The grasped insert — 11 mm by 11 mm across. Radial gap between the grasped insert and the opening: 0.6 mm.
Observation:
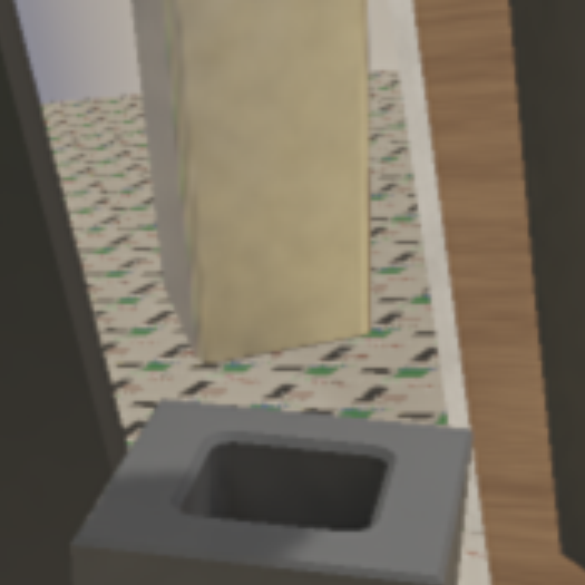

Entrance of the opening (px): [287, 478]
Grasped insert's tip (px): [265, 308]
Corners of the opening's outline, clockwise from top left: [215, 432], [391, 449], [367, 530], [174, 509]
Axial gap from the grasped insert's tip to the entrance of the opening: 10.9 mm
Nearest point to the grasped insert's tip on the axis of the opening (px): [291, 316]
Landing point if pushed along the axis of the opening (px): [262, 470]
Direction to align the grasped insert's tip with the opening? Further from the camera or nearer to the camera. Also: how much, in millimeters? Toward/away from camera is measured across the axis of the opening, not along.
1.2 mm nearer
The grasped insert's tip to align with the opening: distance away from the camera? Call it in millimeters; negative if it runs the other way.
-1.2
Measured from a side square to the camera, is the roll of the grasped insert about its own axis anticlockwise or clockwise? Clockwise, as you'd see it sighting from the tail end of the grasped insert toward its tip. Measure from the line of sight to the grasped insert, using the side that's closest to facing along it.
Anticlockwise
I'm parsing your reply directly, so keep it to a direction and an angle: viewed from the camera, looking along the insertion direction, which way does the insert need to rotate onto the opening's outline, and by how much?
clockwise 25°
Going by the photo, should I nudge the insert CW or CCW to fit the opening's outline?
Nudge it 25° CW.
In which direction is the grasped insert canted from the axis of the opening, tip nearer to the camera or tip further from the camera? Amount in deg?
10 deg further
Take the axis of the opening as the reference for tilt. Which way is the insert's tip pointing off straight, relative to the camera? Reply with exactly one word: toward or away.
away
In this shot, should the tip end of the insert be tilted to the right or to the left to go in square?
It should be tilted to the left.
